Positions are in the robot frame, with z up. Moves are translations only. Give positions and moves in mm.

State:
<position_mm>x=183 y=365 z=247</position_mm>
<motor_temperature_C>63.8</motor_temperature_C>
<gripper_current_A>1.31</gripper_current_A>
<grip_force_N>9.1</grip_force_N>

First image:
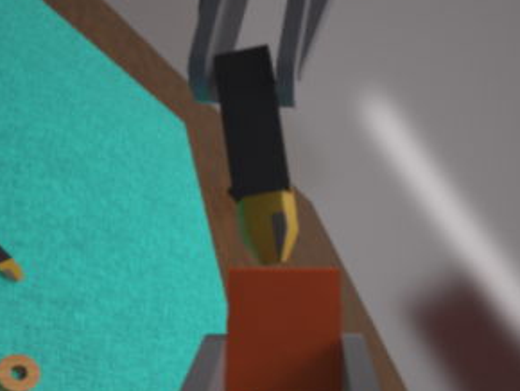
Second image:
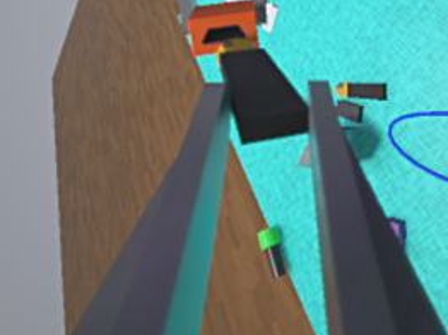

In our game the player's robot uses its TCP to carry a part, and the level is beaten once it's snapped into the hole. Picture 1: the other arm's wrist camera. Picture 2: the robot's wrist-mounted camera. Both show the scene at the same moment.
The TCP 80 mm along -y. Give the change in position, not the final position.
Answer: x=0 y=-80 z=0
